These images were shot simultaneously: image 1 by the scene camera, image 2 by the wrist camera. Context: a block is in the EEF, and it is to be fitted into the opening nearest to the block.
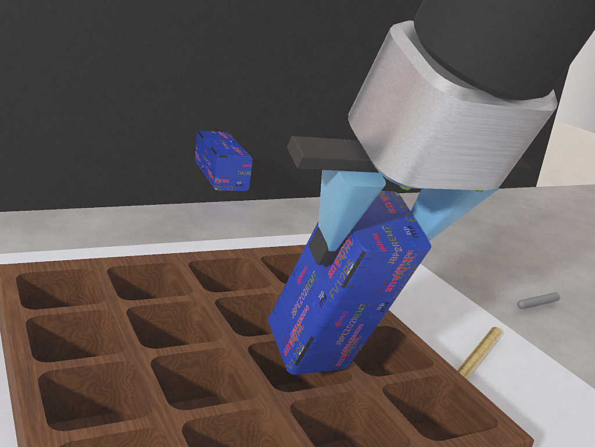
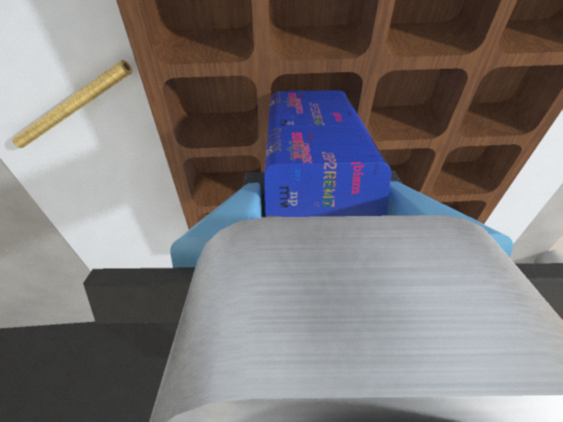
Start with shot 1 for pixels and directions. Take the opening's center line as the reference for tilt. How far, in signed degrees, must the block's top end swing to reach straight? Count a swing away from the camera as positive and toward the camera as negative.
+19°
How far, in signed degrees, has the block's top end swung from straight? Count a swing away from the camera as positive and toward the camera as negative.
-19°
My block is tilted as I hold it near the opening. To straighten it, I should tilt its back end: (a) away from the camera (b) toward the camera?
a
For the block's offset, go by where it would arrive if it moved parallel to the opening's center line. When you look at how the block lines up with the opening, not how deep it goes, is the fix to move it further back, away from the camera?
No
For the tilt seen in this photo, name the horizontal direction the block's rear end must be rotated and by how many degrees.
Left, 15°
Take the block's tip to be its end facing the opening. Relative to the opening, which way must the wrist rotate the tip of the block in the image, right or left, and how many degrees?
Right, 15 degrees
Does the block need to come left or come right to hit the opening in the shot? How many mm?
Left, 2.8 mm
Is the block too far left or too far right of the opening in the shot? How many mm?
Right, 2.8 mm
